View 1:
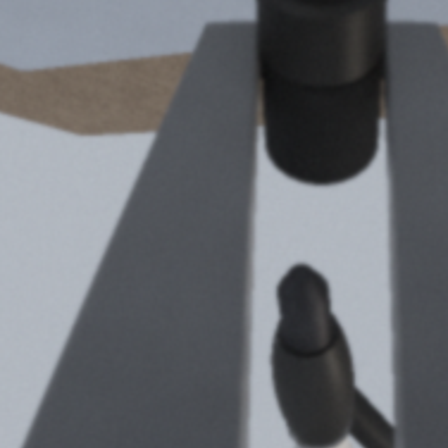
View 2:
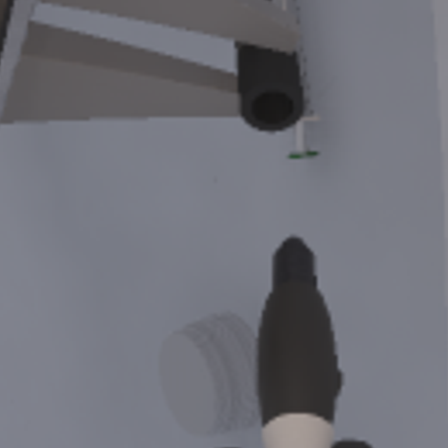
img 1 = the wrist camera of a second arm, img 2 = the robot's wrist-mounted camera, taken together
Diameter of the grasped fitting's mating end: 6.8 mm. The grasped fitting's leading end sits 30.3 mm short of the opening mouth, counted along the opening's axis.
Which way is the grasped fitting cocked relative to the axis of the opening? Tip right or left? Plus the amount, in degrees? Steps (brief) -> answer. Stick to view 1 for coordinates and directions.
Tip at [300, 273]
30 mm back along its center line: [315, 394]
If it were straight, that would be at [303, 379]
The difference has a component of 11.5 px right
At about 6.84 px/mm, that's 11.5 / 6.84 = 1.7 mm
Its rear end leans asin(1.7 / 30) = 3° that way, so its tip points left
Answer: 3° left
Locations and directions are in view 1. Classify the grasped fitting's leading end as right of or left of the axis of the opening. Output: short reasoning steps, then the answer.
Tip at [300, 273], opening at [321, 139]
Gap along the axis ≈ 30.3 mm
Pushed straight in, it lands at [296, 118]
Its miss has a component of 25.0 px left
Scale that way ≈ 9.77 px/mm
Offset = 25.0 / 9.77 = 2.6 mm
Answer: Left
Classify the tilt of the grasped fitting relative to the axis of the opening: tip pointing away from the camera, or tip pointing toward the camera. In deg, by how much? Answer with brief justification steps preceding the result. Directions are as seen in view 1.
Tip at [300, 273]
30 mm back along its center line: [315, 394]
If it were straight, that would be at [303, 379]
The difference has a component of 15.8 px toward the camera
At about 6.09 px/mm, that's 15.8 / 6.09 = 2.6 mm
Its rear end leans asin(2.6 / 30) = 5° that way, so its tip points away from the camera
Answer: 5° away
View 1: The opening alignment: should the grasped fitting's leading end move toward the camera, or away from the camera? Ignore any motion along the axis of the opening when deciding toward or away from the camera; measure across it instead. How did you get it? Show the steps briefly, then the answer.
View 1: tip at [300, 273], opening at [321, 139]
View 2: tip at [293, 243], opening at [272, 107]
Let g be the gap along the axis, d the offset away from view 1's camera, and s the offset to the right in view 1
s ≈ -2.6 mm
In view 1 it looks 16.7 mm out along the axis: 0.62 g - 0.78 d - 0.01 s = 16.7
In view 2 it looks 22.1 mm out along the axis: 0.64 g + 0.38 d - 0.67 s = 22.1
Solving: g = 30.2 mm, d = 2.7 mm
Answer: Toward
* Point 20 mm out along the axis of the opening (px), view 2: [280, 184]
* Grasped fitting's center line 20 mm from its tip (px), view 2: [295, 334]
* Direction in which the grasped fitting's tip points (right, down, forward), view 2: [0.06, -0.81, 0.58]
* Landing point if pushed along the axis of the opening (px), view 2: [280, 122]
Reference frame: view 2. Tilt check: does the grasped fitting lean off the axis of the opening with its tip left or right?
Right
